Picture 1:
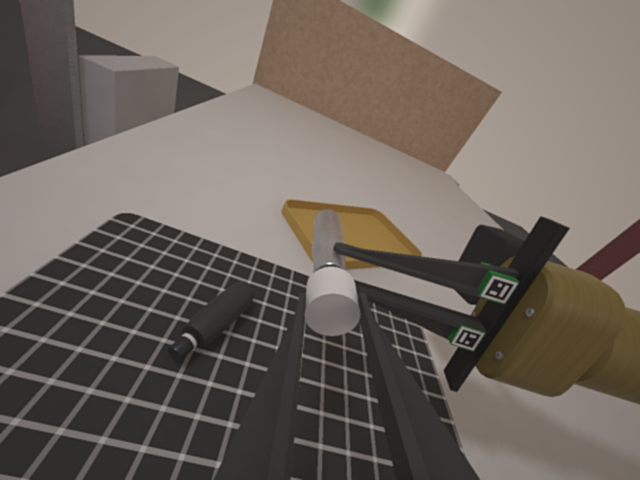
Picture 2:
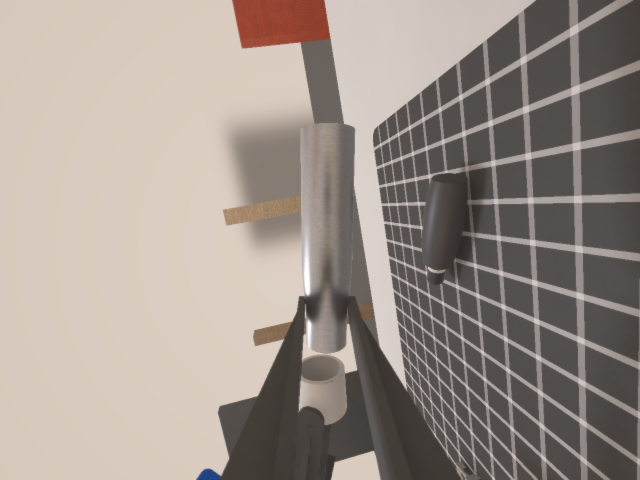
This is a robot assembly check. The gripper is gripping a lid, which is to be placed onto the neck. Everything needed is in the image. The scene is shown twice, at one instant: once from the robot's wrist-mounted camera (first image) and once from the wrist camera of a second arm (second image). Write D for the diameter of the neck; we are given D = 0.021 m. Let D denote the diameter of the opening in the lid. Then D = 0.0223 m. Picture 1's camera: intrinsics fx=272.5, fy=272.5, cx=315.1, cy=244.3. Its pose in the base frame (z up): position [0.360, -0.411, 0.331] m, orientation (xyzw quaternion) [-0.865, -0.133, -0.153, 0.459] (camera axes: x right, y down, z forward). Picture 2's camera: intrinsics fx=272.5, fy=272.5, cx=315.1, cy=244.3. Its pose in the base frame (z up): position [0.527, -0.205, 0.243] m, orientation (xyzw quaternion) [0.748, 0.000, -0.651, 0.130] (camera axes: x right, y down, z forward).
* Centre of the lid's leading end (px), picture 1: x=330, y=287
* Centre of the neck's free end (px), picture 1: x=330, y=278
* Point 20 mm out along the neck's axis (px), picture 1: x=331, y=297
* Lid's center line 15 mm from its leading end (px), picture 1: x=331, y=305
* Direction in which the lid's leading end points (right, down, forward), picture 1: [0.02, -0.47, 0.88]
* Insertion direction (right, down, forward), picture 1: [0.02, -0.41, 0.91]
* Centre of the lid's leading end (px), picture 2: x=319, y=367
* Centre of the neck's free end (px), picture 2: x=326, y=342
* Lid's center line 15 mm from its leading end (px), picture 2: x=321, y=393
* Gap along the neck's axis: 15 mm
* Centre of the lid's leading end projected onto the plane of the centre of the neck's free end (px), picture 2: x=319, y=341
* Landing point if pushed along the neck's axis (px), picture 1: x=330, y=273
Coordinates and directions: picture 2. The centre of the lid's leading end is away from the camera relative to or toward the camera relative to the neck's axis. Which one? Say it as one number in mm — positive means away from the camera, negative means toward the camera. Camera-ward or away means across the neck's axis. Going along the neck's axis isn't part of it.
1
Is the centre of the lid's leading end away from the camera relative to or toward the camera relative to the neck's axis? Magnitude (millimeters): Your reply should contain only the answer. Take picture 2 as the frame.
1 mm away
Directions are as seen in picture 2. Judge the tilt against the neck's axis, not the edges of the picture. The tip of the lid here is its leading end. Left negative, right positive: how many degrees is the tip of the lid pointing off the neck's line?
-4°
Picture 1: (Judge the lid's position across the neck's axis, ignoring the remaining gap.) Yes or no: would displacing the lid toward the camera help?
No
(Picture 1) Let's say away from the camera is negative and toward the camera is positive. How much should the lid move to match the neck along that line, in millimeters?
-4 mm
